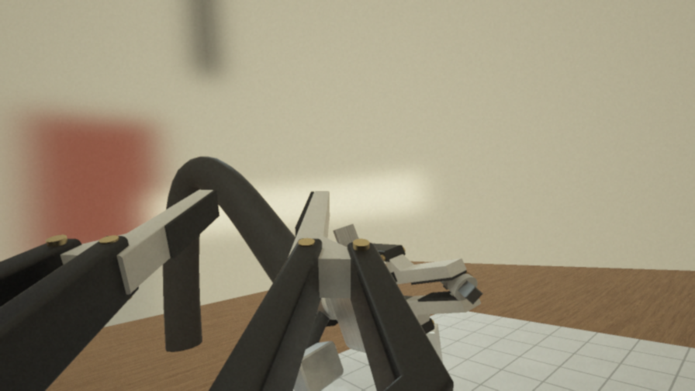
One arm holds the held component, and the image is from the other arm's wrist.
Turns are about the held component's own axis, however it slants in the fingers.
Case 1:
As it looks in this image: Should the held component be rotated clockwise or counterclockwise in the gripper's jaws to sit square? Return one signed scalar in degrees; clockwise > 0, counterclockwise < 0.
27

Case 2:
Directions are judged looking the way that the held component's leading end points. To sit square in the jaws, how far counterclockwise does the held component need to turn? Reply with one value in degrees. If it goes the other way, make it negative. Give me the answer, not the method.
27
